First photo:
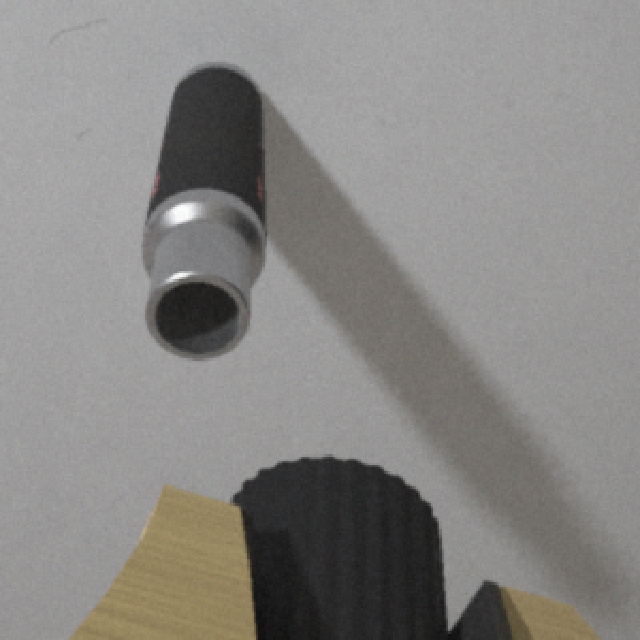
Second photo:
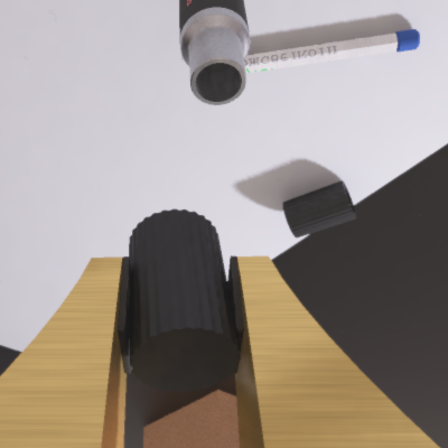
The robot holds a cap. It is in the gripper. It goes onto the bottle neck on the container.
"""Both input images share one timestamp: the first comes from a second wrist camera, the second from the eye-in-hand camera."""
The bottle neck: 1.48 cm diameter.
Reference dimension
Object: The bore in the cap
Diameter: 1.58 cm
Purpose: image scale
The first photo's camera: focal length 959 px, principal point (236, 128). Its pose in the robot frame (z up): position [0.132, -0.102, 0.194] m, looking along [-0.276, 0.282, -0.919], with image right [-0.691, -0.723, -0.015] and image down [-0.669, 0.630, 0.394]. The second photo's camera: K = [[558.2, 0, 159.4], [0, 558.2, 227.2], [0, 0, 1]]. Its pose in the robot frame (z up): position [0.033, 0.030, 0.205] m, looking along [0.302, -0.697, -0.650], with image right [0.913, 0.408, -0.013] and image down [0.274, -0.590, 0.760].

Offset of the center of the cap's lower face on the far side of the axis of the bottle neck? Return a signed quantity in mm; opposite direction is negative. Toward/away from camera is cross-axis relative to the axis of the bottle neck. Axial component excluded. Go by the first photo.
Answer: -6.4
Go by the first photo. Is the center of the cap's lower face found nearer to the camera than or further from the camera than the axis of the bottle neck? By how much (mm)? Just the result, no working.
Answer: Nearer, 6.4 mm
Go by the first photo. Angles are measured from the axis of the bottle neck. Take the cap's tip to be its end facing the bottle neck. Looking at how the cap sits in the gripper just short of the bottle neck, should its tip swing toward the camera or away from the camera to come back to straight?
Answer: Its tip should swing 5° away from the camera.
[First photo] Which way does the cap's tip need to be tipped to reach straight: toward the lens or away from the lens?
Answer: Away from the lens, by 5°.
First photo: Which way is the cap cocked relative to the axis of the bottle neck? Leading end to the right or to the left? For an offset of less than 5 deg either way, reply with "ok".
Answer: Right
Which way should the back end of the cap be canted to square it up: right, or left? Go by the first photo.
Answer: It should be canted right.
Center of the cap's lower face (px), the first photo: (331, 532)
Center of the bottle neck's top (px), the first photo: (197, 318)
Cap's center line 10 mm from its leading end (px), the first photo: (327, 630)
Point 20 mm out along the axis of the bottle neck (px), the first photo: (189, 413)
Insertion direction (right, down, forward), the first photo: [0.02, -0.39, 0.92]
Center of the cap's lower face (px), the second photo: (173, 243)
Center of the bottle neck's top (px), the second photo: (218, 82)
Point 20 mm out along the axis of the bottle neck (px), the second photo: (223, 132)
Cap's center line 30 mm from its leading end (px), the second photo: (184, 354)
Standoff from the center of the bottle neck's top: 44.5 mm
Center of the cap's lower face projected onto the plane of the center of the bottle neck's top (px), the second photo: (173, 118)
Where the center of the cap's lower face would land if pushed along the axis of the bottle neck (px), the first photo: (307, 279)
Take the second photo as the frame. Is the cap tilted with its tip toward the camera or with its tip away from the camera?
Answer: It's tilted 7° with its tip away from the camera.
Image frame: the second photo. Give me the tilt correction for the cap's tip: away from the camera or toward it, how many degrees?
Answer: Toward the camera, 7°
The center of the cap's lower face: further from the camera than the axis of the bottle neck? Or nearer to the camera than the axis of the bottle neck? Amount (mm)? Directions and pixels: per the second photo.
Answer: Further, 10.7 mm
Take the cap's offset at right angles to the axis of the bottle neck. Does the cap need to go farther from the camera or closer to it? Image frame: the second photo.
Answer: Closer to the camera, by 10.7 mm.
